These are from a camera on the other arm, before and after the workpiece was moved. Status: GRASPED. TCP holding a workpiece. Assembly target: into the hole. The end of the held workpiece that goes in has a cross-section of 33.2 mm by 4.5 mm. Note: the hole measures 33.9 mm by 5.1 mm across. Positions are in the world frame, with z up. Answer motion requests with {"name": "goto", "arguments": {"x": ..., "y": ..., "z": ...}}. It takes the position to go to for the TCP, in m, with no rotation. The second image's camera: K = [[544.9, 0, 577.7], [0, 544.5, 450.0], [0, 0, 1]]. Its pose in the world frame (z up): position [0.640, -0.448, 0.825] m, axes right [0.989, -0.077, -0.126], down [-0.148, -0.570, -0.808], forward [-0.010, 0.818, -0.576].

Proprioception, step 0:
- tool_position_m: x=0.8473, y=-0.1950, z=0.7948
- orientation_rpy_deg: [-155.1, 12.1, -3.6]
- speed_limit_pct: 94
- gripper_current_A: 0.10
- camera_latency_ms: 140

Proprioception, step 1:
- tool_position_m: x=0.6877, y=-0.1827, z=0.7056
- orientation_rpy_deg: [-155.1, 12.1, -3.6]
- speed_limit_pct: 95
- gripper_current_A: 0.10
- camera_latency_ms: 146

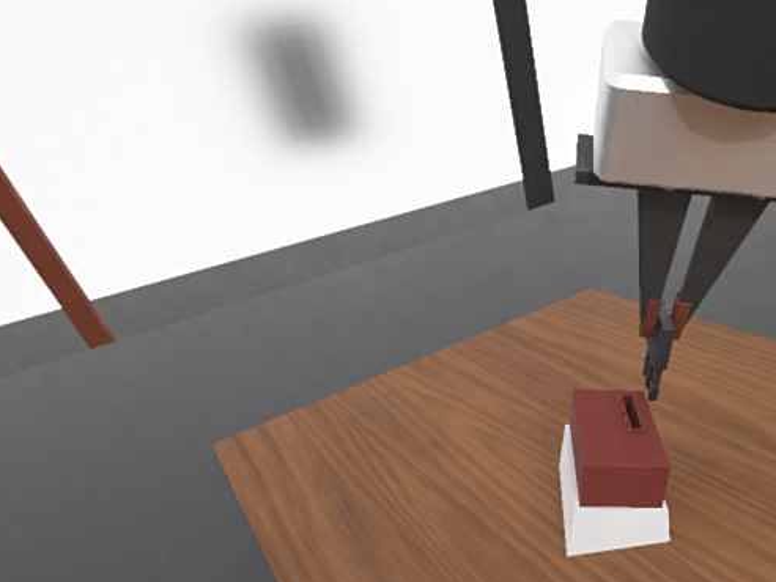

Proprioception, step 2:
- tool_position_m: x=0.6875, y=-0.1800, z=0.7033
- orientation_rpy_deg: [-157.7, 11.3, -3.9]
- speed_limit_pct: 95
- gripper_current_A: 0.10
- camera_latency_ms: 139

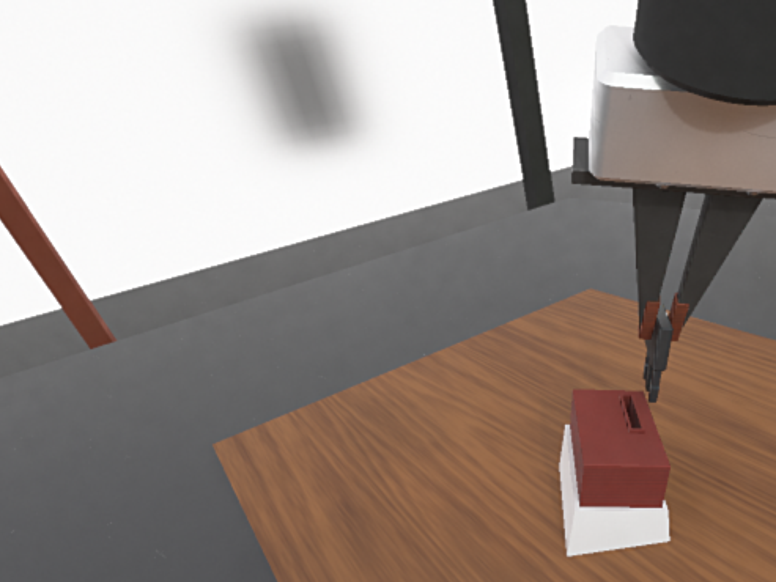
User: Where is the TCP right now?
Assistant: x=0.6875, y=-0.1800, z=0.7033
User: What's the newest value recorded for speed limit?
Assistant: 95%
